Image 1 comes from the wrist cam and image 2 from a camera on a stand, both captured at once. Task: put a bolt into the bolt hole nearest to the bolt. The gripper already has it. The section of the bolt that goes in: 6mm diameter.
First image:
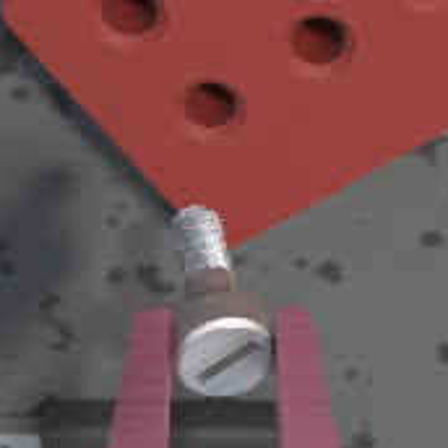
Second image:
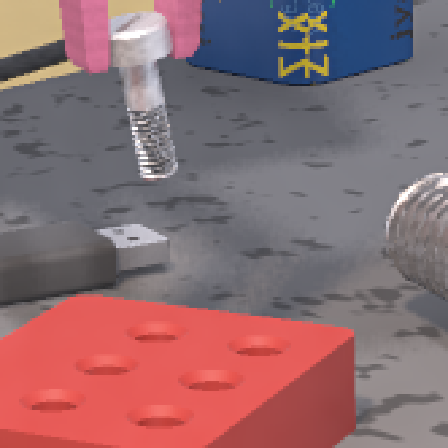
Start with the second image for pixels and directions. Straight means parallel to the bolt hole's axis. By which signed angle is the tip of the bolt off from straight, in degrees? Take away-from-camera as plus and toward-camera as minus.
+4°
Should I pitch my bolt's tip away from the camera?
No.
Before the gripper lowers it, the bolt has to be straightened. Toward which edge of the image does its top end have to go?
Right
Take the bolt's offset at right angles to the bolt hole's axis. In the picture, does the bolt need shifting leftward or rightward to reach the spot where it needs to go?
It needs shifting leftward.
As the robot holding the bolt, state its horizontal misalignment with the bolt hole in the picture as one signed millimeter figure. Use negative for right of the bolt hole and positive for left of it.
-1.2 mm
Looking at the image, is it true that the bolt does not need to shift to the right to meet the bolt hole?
Yes
